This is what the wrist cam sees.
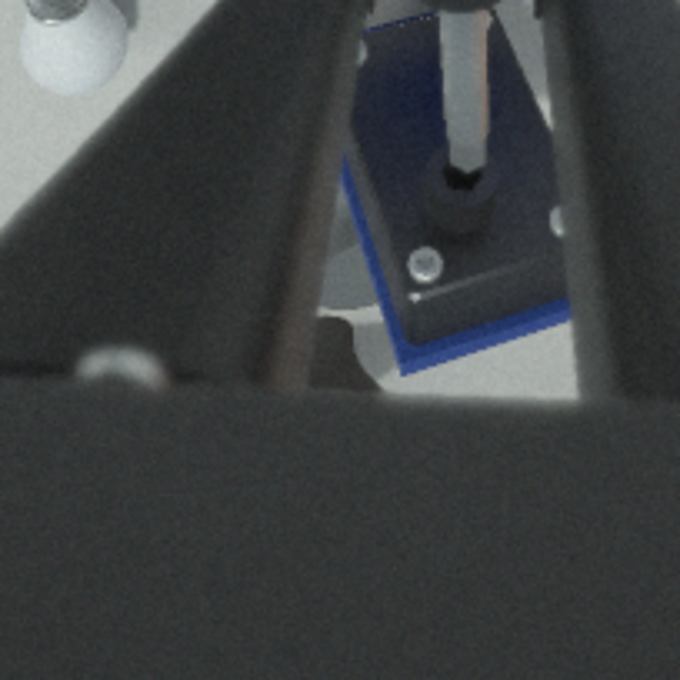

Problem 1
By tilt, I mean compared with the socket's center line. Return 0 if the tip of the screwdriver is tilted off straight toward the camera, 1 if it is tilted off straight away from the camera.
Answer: 1

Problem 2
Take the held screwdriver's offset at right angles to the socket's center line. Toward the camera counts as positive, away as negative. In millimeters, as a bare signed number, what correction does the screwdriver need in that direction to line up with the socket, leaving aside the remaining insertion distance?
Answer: -2.5

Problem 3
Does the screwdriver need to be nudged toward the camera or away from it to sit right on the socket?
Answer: Away from it

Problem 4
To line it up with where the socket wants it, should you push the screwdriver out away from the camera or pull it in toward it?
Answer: Push out

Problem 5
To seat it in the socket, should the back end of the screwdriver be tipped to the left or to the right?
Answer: right

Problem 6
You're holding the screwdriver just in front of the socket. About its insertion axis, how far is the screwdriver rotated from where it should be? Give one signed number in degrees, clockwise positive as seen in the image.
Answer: +20°
